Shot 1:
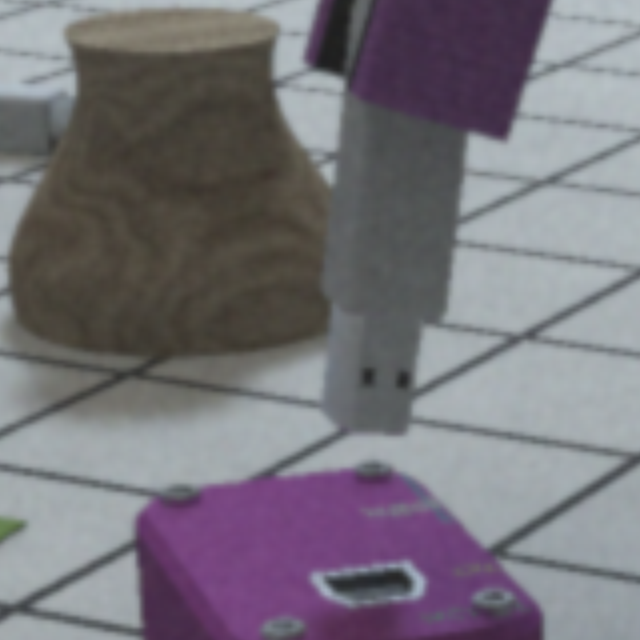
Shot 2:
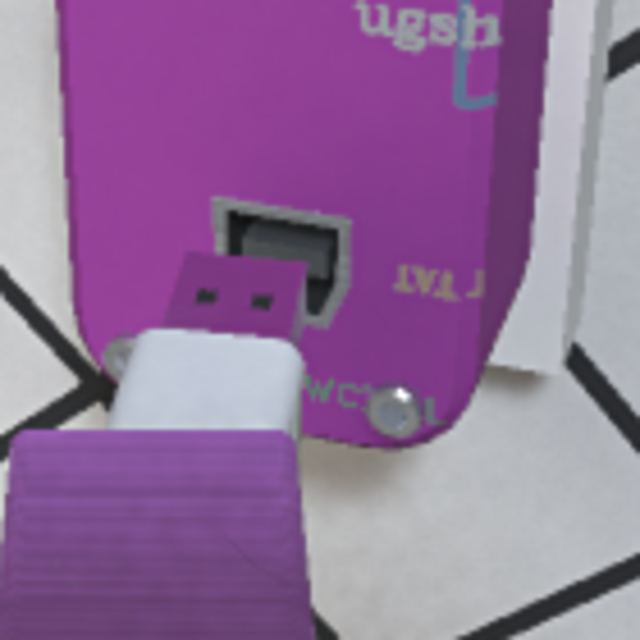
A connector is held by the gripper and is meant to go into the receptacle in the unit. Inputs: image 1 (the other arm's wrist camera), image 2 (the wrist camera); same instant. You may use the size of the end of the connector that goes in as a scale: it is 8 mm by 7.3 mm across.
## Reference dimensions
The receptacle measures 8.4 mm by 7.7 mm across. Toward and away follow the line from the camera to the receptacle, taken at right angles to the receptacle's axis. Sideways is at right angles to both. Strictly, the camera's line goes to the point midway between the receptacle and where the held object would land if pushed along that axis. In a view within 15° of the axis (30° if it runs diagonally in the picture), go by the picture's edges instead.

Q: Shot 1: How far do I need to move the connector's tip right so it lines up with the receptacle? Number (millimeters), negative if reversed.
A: -0.4
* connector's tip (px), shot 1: [368, 425]
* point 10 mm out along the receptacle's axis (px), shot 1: [368, 489]
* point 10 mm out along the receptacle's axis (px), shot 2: [237, 338]
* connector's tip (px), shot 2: [246, 302]
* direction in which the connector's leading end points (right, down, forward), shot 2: [0.15, -0.57, 0.81]
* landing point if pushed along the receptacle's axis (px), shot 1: [374, 562]
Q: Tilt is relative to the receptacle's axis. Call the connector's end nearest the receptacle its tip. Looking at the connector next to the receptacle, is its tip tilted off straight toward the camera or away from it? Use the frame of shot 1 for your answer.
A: Its tip is tilted off toward the camera.
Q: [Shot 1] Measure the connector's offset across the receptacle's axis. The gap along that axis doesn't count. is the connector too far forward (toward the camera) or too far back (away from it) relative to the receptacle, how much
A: too far back, 6.4 mm
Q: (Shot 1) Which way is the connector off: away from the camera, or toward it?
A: away
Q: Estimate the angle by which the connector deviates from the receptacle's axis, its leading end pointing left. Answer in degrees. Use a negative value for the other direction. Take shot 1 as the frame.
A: 9
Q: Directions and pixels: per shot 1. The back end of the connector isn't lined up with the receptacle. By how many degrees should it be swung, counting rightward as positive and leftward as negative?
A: -9°
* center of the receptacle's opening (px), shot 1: [372, 585]
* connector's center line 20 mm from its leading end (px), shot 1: [392, 226]
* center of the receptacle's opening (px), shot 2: [281, 264]
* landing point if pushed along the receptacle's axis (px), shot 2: [309, 195]
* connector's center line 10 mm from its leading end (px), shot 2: [223, 384]
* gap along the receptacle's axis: 14.4 mm
